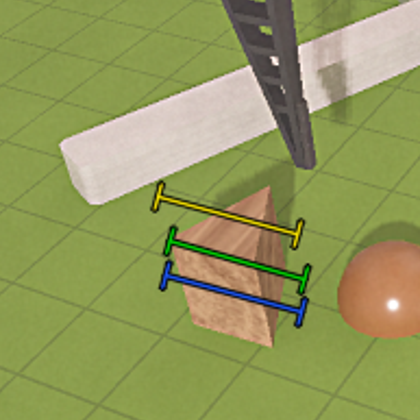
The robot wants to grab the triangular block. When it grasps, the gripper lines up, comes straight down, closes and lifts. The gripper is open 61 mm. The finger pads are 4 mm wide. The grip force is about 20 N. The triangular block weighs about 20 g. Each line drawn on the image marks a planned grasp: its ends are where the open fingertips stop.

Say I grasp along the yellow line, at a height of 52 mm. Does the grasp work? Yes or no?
No
